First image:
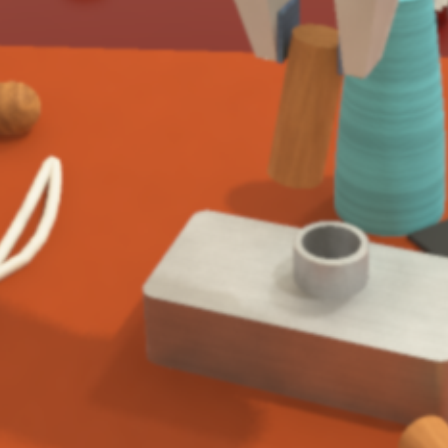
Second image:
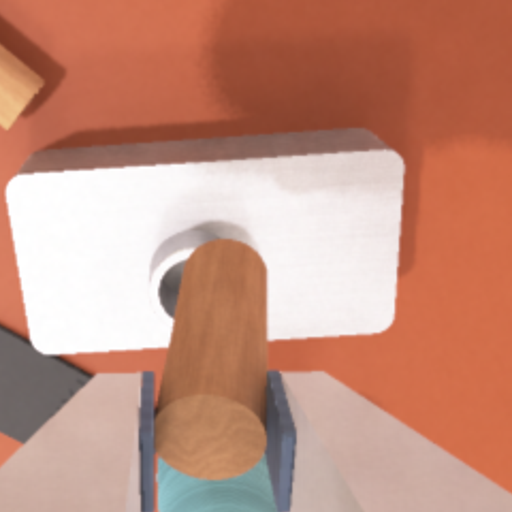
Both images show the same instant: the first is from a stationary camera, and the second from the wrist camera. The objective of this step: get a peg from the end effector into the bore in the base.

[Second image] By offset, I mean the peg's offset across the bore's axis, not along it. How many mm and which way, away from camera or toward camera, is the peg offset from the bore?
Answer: 18.6 mm toward the camera.

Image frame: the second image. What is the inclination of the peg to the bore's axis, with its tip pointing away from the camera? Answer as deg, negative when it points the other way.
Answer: -7.0

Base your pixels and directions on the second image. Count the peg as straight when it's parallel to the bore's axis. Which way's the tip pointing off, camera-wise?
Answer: Toward the camera.

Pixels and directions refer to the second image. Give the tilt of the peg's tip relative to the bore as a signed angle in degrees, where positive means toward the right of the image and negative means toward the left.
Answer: +8.3°

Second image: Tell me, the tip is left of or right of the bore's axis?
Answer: right

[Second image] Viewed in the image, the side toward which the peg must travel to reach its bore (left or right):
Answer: Left

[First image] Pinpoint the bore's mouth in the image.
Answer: (331, 242)

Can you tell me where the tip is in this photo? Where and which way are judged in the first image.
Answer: (294, 175)

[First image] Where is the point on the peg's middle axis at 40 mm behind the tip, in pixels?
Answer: (317, 52)

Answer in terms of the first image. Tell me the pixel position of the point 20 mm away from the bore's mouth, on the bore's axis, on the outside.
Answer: (331, 188)

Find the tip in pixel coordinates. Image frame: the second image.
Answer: (225, 276)

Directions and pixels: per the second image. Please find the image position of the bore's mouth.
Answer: (195, 292)

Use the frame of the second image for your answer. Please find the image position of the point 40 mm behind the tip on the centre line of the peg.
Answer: (211, 414)

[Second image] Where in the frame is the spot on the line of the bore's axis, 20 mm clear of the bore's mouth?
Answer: (199, 329)

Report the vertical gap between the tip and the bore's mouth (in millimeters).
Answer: 35.1 mm

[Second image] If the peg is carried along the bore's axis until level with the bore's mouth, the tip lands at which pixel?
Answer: (213, 218)

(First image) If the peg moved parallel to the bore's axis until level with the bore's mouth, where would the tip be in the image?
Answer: (295, 272)

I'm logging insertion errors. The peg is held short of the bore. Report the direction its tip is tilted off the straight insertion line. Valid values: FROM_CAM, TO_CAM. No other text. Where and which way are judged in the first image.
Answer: TO_CAM

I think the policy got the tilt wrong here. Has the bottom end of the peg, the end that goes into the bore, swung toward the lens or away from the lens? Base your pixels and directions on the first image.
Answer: toward
